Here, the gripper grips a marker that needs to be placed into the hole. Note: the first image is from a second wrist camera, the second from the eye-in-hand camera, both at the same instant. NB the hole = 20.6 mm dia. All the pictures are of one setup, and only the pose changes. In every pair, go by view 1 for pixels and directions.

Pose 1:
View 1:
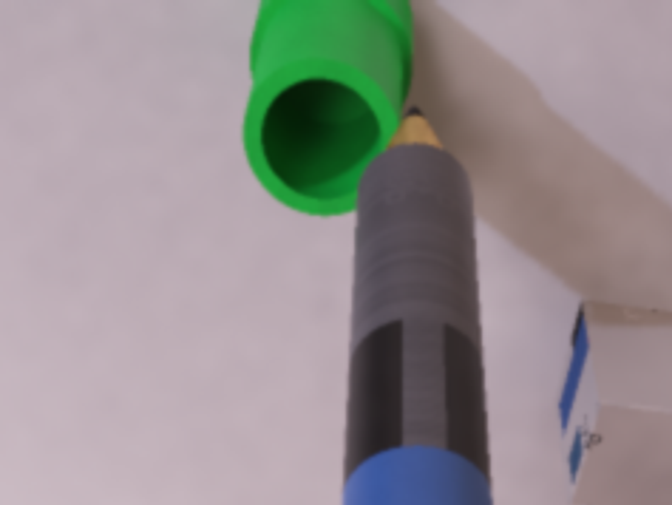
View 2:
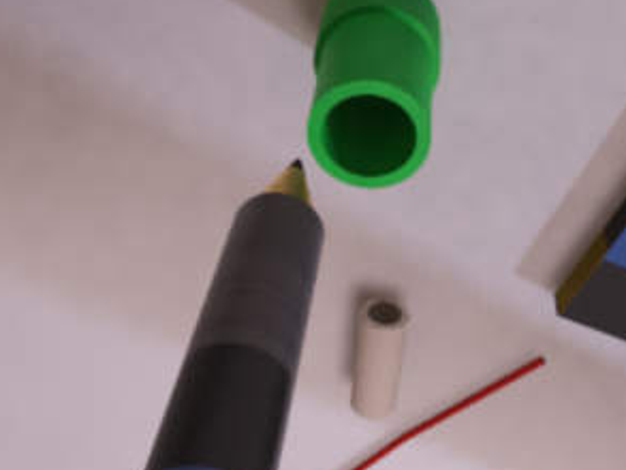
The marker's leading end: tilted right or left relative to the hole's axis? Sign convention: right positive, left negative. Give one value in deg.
-0.7

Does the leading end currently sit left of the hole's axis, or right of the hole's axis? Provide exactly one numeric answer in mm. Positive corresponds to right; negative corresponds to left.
15.1

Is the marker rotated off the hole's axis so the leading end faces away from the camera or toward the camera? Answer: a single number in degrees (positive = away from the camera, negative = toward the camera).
-3.9

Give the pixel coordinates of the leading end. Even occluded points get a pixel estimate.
[414, 111]

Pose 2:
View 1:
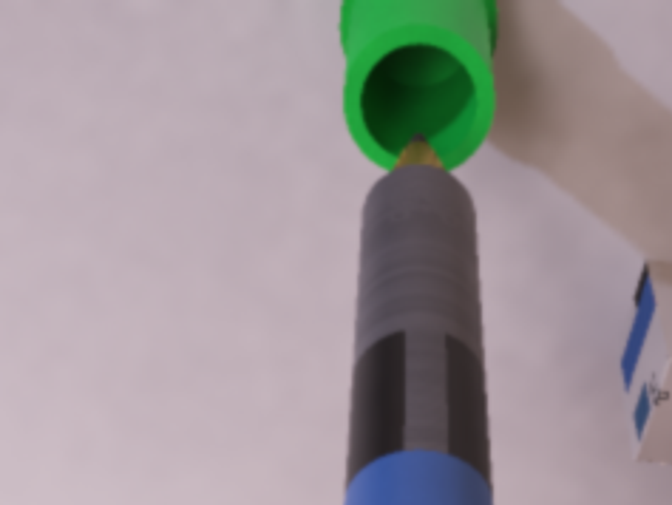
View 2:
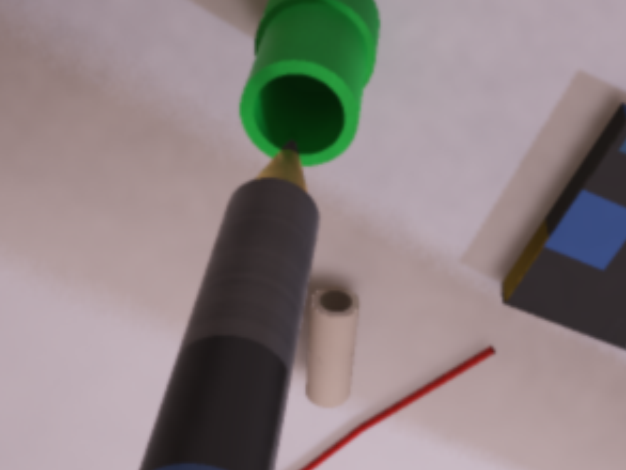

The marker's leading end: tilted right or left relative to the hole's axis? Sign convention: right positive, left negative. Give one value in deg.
0.0

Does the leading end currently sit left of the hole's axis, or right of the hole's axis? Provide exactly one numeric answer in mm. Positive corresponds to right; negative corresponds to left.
0.0

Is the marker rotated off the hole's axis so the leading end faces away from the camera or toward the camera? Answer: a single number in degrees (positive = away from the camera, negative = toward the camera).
0.0

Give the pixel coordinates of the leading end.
[418, 137]

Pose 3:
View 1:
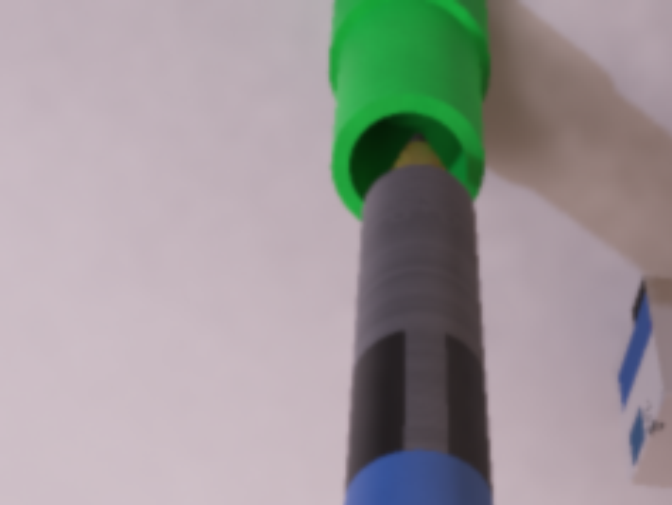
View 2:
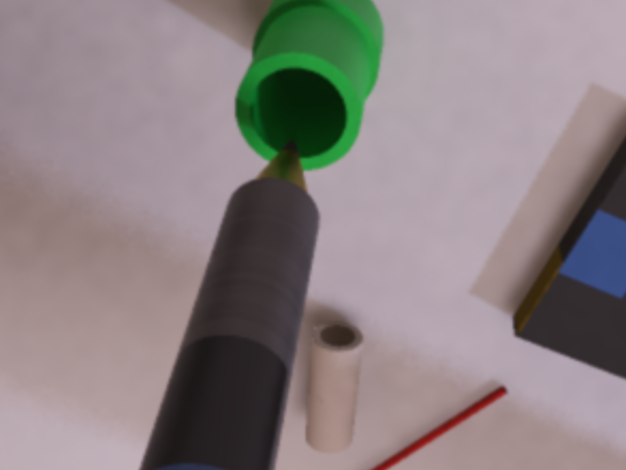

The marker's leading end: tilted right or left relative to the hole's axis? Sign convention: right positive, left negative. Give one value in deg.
-0.1

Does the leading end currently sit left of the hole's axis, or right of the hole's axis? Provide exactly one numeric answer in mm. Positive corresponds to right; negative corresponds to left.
1.8

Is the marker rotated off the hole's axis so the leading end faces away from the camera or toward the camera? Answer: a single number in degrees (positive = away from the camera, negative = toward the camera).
5.2

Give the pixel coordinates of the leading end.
[418, 137]

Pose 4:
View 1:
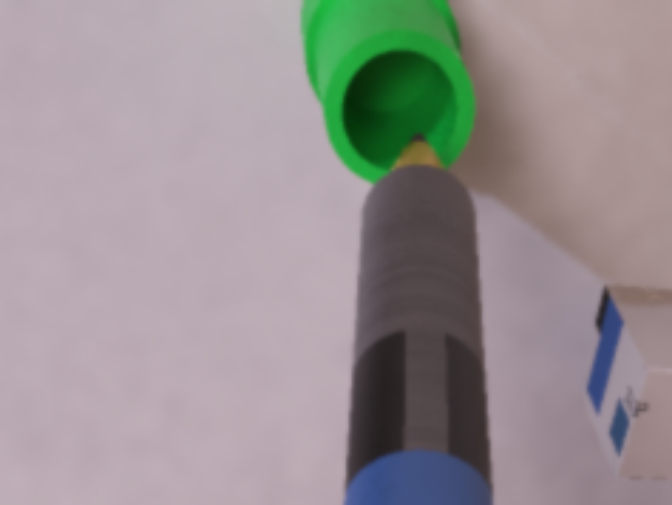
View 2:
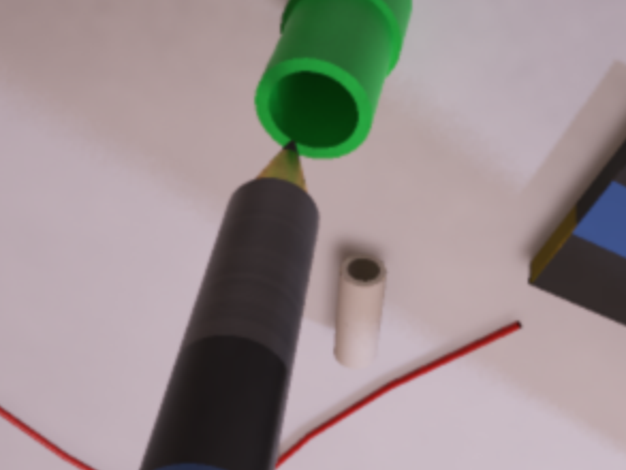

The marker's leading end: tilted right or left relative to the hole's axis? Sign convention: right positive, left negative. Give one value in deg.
7.6

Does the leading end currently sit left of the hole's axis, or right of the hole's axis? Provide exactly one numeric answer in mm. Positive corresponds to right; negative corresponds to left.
1.9

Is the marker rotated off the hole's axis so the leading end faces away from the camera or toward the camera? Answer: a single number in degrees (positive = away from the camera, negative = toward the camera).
-3.5

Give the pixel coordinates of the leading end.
[418, 137]

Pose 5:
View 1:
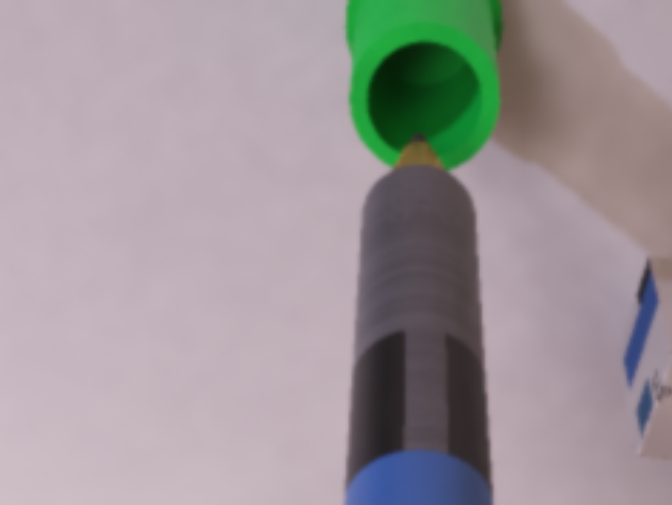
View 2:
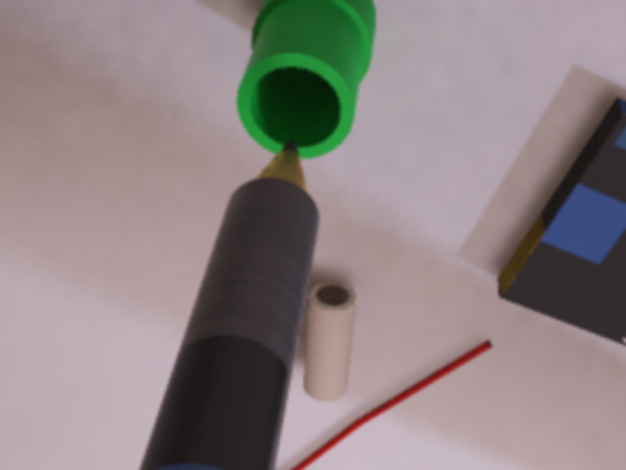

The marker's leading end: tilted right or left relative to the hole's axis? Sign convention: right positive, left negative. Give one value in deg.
0.0

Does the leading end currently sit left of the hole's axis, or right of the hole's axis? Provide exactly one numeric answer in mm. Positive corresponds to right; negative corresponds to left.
-1.0

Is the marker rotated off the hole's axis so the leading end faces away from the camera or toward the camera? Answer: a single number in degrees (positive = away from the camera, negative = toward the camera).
0.0

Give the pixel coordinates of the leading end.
[418, 137]
